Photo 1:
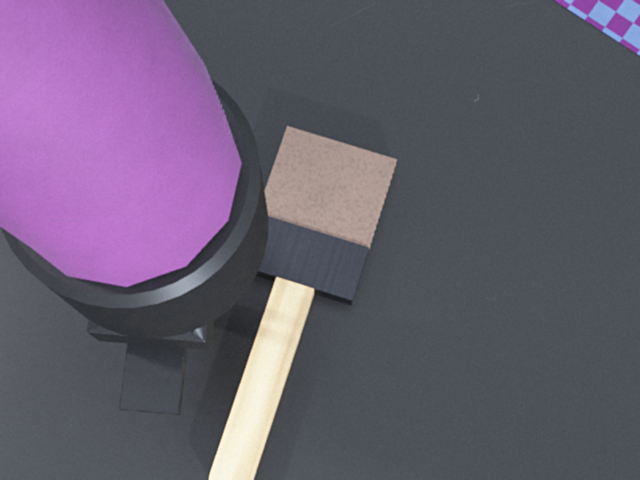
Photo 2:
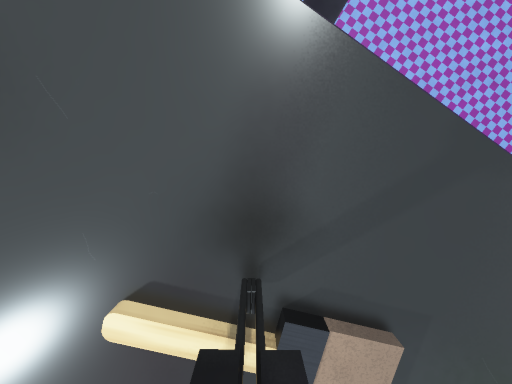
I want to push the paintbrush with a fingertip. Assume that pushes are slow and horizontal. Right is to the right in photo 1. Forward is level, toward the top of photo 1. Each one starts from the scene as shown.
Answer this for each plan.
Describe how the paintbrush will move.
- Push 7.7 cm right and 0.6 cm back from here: It slides, and turns counterclockwise by about 40° (seen from above).
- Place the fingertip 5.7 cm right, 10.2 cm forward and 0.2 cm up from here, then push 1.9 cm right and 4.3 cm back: It slides, and turns clockwise by about 10° (seen from above).
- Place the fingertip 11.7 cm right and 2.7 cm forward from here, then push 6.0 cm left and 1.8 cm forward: It slides, and turns counterclockwise by about 15° (seen from above).
